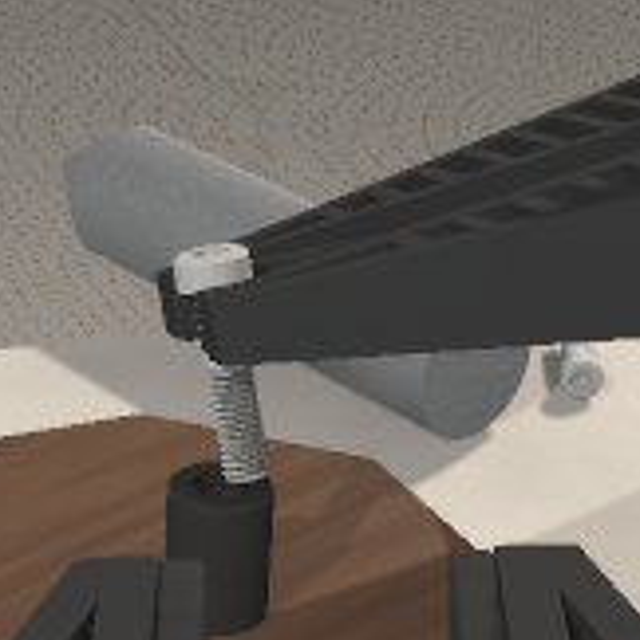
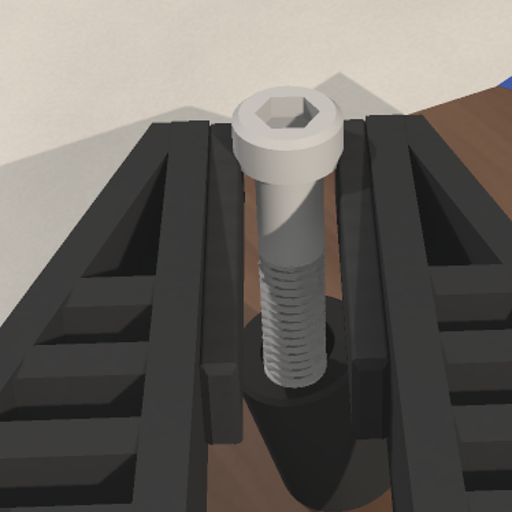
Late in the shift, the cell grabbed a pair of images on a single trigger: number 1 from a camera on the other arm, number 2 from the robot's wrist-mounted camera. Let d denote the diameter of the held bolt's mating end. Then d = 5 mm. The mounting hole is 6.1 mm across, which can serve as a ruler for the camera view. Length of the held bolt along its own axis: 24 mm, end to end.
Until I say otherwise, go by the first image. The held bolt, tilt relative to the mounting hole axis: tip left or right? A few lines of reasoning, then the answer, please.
Tip at [247, 475]
20 mm back along its center line: [215, 288]
If it were straight, that would be at [257, 298]
The difference has a component of 42.0 px left
At about 10.0 px/mm, that's 42.0 / 10.0 = 4.2 mm
Its rear end leans asin(4.2 / 20) = 12° that way, so its tip points right
Final answer: Right
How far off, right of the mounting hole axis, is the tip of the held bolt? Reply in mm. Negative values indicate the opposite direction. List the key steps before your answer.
Tip at [247, 475], mounting hole at [221, 484]
Gap along the axis ≈ 0.8 mm
Pushed straight in, it lands at [247, 481]
Its miss has a component of 25.6 px right
Scale that way ≈ 9.64 px/mm
Offset = 25.6 / 9.64 = 2.7 mm
Final answer: 2.7
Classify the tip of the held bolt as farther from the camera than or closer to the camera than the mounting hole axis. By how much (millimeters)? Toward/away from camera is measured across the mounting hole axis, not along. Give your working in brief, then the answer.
The first image: tip at [247, 475], mounting hole at [221, 484]
The second image: tip at [295, 367], mounting hole at [297, 345]
Let g be the gap along the axis, d the offset away from the first image's camera, and s the offset to the right in the first image
s ≈ 2.7 mm
In the first image it looks 1.1 mm out along the axis: 0.88 g + 0.47 d = 1.1
In the second image it looks -0.8 mm across the axis (right is positive): 0.82 d - 0.57 s = -0.8
Solving: g = 0.8 mm, d = 0.9 mm
Final answer: 0.9 mm farther
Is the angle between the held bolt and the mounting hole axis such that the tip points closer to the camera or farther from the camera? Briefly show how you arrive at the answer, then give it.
If it were straight, the held bolt would be seen about 62° from end-on
It's seen about 73° from end-on
Its rear end leans 73 - 62 = 11° farther from the camera, so its tip points closer to the camera
Final answer: Closer
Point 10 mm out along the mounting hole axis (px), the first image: [225, 397]
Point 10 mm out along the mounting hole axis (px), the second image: [262, 263]
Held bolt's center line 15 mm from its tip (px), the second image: [290, 213]
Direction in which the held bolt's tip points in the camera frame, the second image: [0.01, 0.82, 0.57]
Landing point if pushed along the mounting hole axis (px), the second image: [297, 373]
